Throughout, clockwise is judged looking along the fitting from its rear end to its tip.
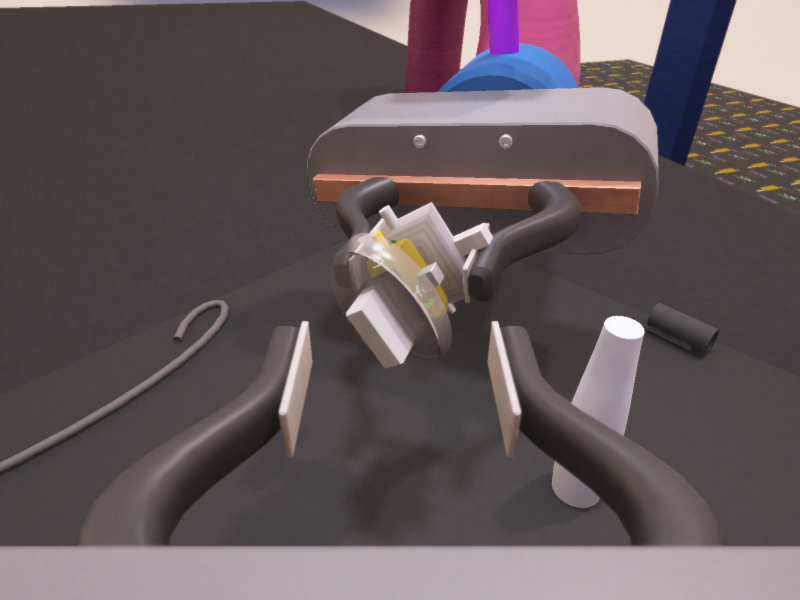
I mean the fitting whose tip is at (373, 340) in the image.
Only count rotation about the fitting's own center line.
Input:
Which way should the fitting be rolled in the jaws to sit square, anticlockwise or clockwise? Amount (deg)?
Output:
Anticlockwise, 28 degrees

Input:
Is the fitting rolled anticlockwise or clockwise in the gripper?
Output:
Clockwise
